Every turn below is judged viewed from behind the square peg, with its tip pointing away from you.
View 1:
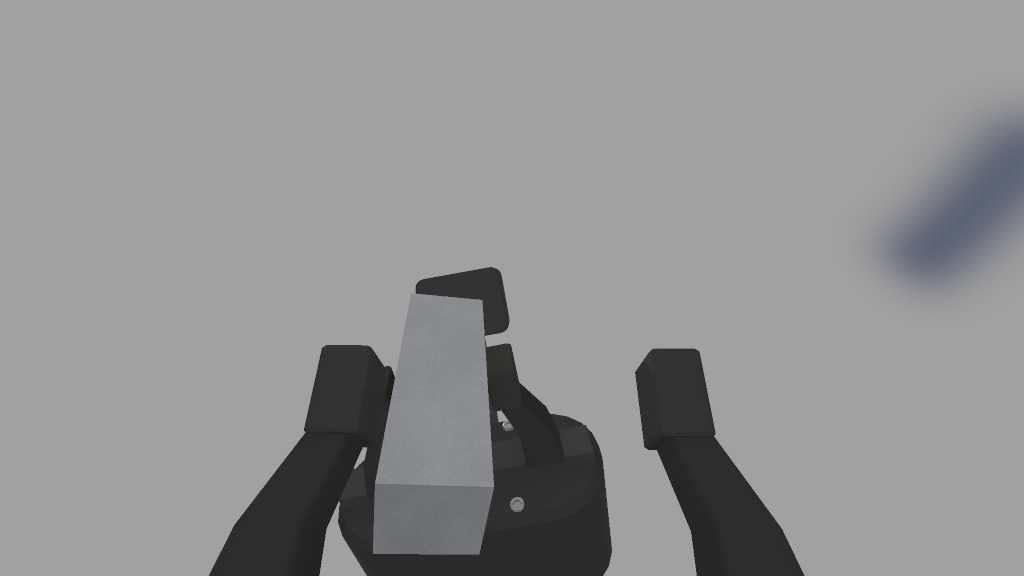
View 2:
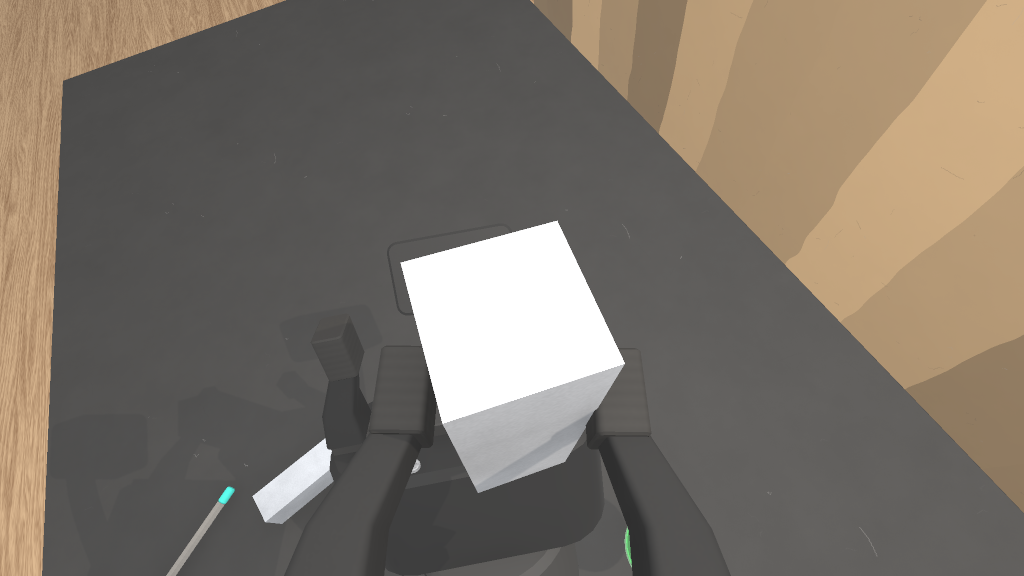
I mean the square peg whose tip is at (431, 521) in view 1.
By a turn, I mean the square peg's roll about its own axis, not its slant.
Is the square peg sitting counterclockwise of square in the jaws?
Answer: Yes

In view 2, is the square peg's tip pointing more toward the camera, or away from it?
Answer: Away
